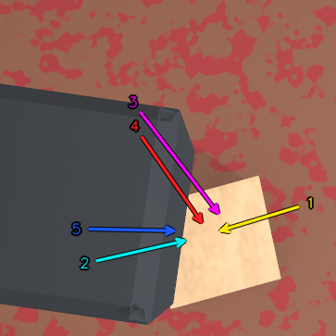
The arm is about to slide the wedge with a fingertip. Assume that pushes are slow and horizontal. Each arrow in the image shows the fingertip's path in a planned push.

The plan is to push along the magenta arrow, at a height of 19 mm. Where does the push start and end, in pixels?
From (140, 112) to (217, 212)

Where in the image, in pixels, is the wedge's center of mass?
(208, 233)

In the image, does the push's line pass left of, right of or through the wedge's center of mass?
Right of it

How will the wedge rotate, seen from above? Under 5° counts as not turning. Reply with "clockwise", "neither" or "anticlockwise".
clockwise
